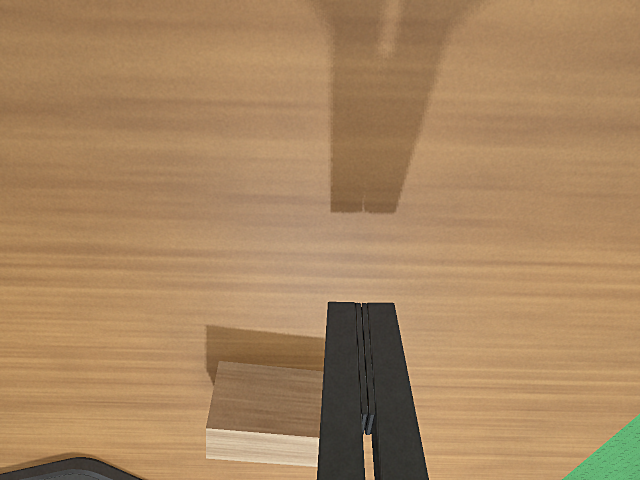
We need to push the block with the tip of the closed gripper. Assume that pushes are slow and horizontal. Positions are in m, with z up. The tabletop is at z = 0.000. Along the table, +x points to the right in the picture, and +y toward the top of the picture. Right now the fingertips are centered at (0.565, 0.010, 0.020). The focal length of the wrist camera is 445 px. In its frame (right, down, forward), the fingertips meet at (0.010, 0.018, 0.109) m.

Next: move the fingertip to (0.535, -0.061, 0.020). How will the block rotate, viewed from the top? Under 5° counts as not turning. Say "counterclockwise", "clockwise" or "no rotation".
counterclockwise

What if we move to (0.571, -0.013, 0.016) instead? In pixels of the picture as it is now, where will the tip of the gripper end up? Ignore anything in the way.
(373, 351)

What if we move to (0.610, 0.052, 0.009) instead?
(601, 142)
